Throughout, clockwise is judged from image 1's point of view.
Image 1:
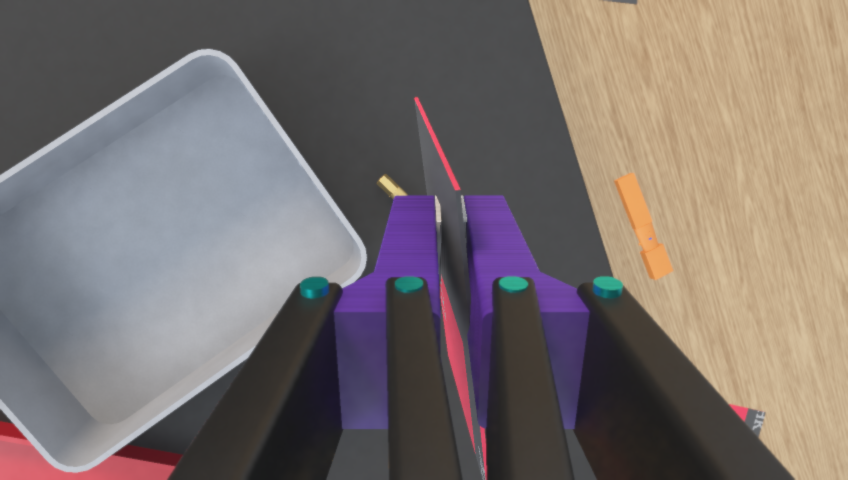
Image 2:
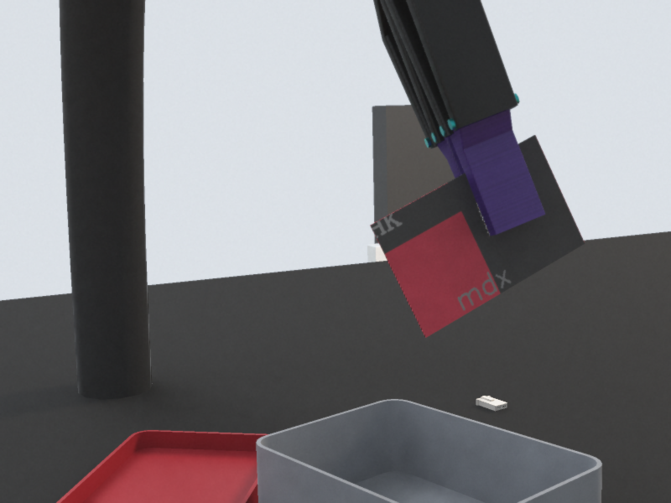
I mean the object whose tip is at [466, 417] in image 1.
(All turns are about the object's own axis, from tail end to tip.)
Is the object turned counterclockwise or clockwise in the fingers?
Counterclockwise

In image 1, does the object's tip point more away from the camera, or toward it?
Away
